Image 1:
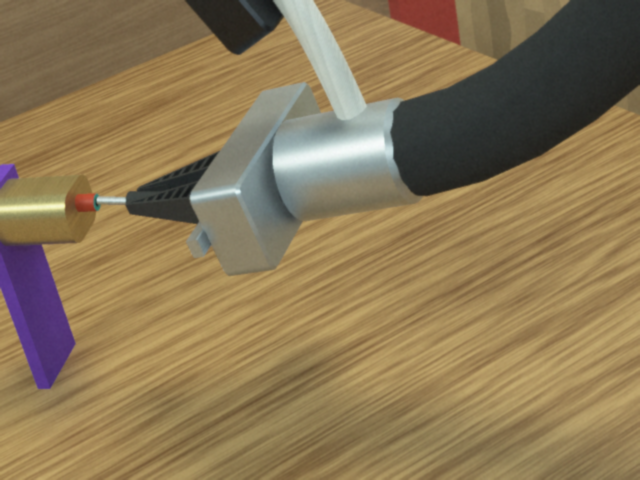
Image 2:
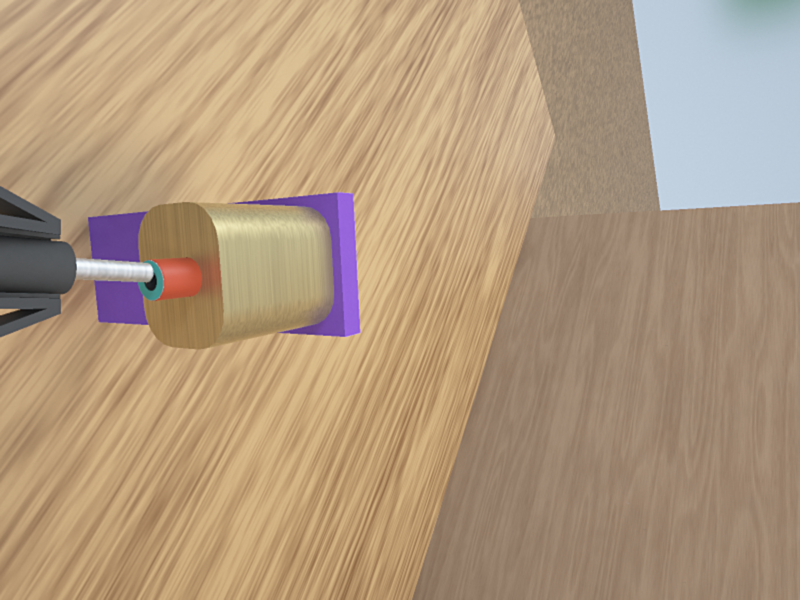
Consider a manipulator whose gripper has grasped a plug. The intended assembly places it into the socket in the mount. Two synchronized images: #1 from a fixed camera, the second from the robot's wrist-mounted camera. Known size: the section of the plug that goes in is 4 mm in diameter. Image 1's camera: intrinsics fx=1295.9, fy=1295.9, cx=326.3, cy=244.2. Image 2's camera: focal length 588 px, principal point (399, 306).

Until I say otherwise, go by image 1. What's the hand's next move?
Tilt the plug's back end 4° up in the image and 6° away from the camera, pivoting on its tip. Move the plug 0.09 cm down in the image and 0.25 cm away from the camera. Then guide it straight in.
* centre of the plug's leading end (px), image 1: (97, 200)
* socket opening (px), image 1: (97, 202)
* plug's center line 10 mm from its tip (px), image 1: (115, 200)
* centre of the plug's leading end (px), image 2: (149, 272)
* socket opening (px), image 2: (150, 280)
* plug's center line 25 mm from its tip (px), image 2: (20, 265)
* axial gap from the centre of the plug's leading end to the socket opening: 0.15 cm
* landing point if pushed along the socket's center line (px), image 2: (155, 272)
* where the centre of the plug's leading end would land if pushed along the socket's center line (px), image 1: (94, 200)
